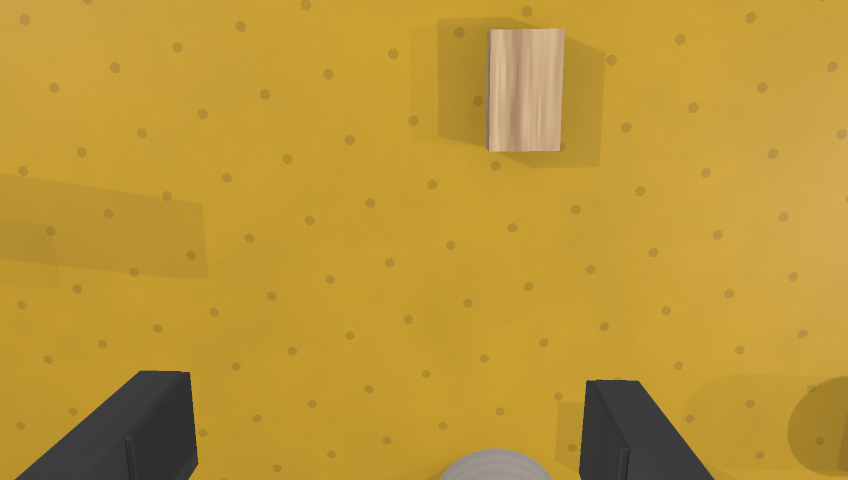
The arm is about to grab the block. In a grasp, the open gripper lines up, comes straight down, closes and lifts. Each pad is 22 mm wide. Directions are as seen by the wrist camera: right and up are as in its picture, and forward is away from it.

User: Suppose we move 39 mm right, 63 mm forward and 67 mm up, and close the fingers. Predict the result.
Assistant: The fingers miss it, and close on air.

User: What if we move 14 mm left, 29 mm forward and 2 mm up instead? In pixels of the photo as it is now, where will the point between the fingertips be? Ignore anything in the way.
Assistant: [340, 383]

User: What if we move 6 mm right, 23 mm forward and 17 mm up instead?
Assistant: [416, 329]

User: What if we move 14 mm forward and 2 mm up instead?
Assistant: [390, 398]

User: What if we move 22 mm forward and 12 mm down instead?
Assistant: [392, 444]

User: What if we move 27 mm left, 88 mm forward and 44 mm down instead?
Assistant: [327, 469]

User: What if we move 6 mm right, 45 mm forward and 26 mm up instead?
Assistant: [416, 285]

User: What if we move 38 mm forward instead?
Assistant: [395, 381]

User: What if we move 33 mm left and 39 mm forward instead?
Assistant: [279, 380]
